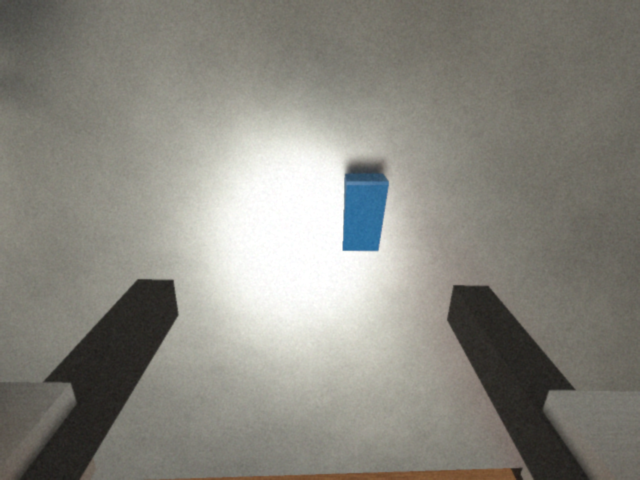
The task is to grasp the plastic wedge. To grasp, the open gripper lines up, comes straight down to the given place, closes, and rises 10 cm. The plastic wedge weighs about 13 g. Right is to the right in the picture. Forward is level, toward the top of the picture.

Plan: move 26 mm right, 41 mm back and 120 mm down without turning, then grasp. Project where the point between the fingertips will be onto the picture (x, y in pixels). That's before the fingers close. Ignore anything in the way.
(356, 253)

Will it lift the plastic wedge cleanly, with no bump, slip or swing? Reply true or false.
false
